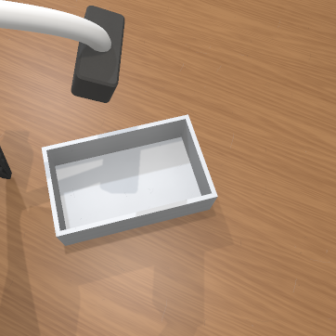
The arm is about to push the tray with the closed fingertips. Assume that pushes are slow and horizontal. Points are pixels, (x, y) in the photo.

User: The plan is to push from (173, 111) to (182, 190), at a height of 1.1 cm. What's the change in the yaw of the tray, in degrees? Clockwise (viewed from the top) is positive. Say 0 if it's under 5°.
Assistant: 38
